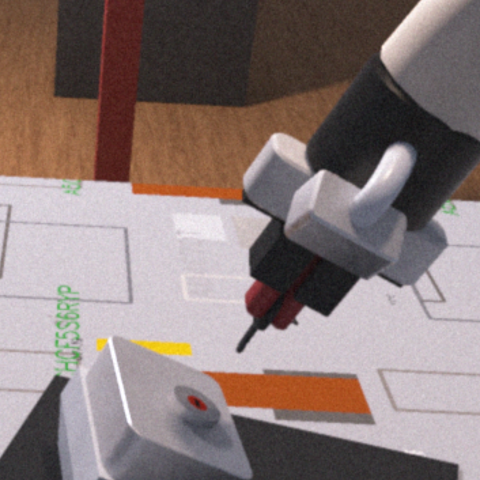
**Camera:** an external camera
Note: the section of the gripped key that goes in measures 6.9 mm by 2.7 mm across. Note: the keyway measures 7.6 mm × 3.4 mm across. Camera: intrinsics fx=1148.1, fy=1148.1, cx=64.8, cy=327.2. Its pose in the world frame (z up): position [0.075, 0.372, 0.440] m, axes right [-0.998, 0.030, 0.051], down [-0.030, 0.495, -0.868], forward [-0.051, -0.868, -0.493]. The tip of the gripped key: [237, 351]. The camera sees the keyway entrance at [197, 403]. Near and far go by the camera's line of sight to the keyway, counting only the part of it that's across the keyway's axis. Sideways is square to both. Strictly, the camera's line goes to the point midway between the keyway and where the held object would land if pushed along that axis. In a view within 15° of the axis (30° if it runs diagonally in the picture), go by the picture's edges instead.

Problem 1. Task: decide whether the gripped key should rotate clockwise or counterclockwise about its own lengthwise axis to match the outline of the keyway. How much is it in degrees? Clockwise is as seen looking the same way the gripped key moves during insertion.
Unclear from this view: somewhere between 11° clockwise and 39° counterclockwise. I'd look again from closer, or from another side.
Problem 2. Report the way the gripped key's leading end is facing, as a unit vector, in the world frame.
[0.43, 0.02, -0.90]
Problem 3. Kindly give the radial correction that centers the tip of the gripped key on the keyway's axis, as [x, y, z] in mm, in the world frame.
[4.0, 4.5, 2.1]
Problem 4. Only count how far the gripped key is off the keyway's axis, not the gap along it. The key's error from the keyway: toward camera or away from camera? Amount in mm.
Away from camera, 6.0 mm.
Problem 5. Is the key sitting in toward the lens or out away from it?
out
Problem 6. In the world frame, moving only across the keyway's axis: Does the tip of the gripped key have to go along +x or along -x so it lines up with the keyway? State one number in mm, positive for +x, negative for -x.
4.0
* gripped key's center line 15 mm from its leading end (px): [252, 330]
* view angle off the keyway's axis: 67°
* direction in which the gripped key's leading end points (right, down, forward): [-0.48, 0.78, 0.40]
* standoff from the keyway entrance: 36.1 mm
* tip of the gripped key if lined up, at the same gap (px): [232, 352]
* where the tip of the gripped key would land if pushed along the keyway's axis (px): [203, 401]
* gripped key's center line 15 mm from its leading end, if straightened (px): [252, 330]
